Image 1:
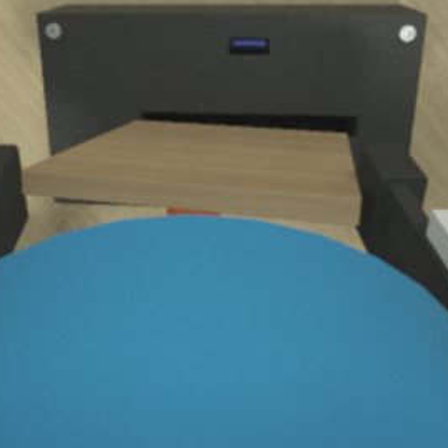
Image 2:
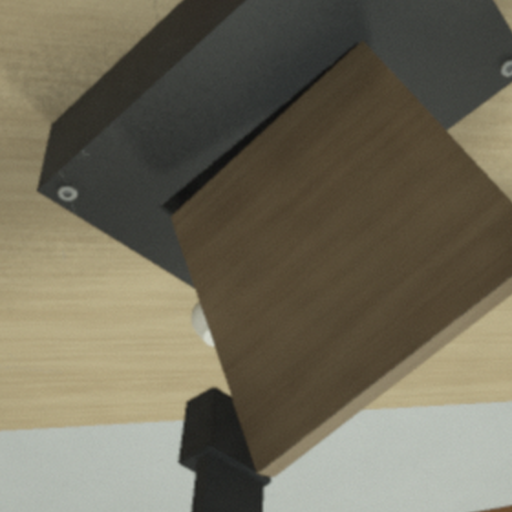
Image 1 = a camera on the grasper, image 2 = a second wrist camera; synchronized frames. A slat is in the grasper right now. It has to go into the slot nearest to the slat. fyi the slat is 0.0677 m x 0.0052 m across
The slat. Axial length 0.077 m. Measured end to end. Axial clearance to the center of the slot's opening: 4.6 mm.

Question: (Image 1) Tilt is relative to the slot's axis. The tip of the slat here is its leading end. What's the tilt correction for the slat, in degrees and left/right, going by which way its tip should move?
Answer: 7° left
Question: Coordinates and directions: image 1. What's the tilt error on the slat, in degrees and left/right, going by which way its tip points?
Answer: 7° right
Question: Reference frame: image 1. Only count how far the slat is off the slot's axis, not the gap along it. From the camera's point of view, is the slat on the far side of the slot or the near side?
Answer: The far side
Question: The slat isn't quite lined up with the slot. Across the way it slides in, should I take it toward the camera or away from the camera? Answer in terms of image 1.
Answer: toward
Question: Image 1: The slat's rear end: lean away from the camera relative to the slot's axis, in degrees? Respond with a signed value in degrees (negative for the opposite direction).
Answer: -8
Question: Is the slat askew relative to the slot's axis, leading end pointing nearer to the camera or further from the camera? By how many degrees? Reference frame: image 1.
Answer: Further, 8°
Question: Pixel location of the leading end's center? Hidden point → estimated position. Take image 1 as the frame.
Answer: (236, 134)
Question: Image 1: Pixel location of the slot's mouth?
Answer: (246, 125)
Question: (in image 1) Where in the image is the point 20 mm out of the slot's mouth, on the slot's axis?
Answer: (246, 145)
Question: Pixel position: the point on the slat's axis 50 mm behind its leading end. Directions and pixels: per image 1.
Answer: (206, 167)
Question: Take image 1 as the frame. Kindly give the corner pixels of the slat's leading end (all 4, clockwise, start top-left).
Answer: (135, 120), (346, 133), (344, 150), (135, 135)
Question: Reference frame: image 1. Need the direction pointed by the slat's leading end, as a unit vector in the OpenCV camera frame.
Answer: [0.22, -0.20, 0.95]
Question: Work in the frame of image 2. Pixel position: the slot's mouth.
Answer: (261, 139)
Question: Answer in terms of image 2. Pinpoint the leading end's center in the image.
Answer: (268, 137)
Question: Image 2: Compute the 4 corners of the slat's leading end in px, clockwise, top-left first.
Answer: (170, 216), (362, 39), (373, 53), (184, 225)
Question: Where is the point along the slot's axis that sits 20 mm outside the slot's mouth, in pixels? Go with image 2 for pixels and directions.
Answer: (271, 183)
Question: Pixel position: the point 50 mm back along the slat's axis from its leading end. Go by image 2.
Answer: (344, 268)
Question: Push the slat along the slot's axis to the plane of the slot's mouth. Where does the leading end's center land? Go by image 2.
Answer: (266, 127)
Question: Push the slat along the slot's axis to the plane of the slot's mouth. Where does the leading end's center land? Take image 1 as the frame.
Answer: (237, 130)
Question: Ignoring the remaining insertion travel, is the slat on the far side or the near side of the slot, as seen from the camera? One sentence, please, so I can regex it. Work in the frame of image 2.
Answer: It is on the near side.
